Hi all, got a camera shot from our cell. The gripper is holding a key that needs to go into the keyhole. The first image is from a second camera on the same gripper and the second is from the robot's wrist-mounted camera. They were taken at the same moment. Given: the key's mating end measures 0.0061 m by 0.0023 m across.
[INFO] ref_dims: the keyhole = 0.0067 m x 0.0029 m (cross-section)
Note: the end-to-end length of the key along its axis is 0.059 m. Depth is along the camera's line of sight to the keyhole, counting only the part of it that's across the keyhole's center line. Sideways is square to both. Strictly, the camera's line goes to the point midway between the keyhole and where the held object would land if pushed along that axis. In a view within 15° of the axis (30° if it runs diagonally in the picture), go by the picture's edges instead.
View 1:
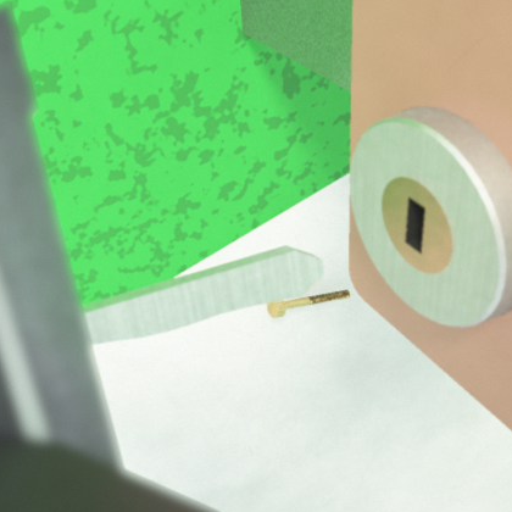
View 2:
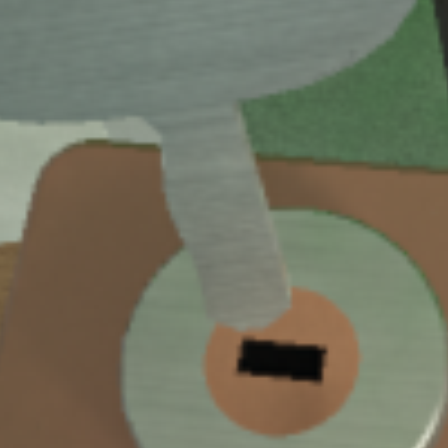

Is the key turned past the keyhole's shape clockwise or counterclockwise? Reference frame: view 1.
counterclockwise
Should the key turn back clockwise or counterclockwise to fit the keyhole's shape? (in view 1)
clockwise
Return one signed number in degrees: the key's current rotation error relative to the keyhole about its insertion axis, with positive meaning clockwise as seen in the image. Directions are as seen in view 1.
-15.7
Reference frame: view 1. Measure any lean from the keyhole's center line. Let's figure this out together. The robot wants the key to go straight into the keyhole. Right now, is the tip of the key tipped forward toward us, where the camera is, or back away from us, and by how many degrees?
Forward toward us, 2.4 degrees.
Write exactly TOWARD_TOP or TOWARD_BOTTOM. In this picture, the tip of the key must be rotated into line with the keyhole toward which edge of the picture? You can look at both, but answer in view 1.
TOWARD_TOP
